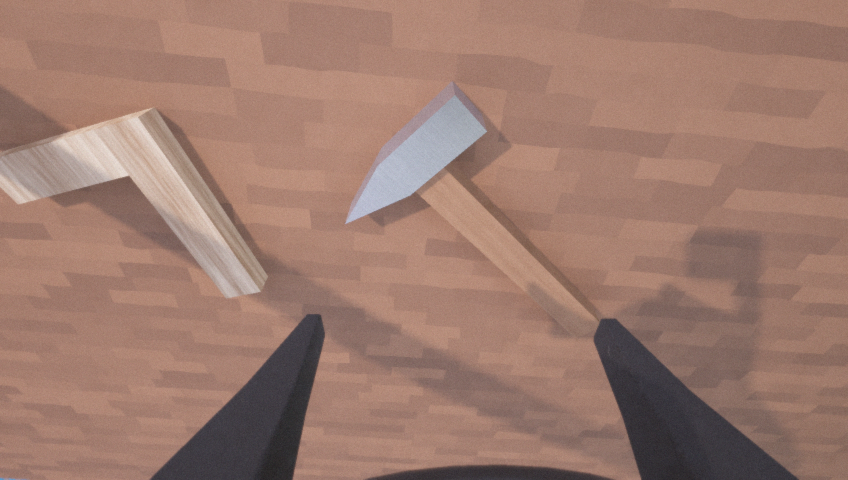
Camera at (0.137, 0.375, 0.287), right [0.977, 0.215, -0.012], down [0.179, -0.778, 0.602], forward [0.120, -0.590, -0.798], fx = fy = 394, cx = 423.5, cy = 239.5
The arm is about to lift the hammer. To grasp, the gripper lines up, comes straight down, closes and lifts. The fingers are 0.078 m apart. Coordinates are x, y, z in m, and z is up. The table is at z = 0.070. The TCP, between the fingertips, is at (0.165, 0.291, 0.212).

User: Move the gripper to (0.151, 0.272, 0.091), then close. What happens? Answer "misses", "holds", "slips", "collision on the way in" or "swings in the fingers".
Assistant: holds

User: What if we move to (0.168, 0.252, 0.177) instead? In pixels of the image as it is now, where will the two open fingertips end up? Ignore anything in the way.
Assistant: (343, 321) and (530, 323)

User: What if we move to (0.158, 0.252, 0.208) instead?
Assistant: (298, 383) and (520, 386)

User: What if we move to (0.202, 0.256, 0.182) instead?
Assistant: (425, 336) and (615, 339)

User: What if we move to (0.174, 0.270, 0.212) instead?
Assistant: (347, 372) and (592, 375)

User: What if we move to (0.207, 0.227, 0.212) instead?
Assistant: (421, 446) and (620, 449)

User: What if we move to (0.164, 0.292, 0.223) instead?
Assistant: (311, 354) and (609, 358)

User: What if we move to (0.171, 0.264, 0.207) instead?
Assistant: (339, 366) and (569, 370)

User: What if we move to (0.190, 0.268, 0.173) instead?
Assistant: (401, 295) and (593, 298)
